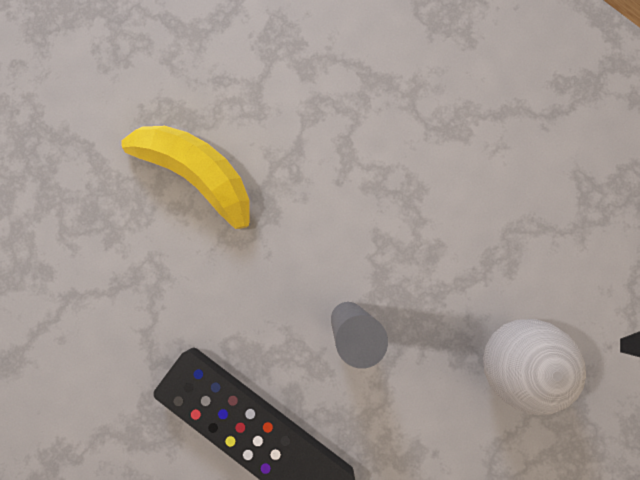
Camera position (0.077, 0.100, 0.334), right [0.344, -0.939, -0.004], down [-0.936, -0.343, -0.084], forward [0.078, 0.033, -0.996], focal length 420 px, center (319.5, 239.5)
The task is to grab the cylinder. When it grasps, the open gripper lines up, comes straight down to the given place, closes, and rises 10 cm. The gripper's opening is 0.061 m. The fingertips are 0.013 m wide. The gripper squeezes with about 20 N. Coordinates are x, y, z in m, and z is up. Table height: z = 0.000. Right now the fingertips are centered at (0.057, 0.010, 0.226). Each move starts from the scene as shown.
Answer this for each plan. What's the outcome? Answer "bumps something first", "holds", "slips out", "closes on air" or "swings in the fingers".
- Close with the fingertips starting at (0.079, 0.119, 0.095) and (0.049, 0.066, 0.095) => bumps something first
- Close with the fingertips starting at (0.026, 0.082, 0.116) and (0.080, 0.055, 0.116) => closes on air
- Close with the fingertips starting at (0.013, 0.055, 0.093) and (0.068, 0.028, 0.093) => closes on air
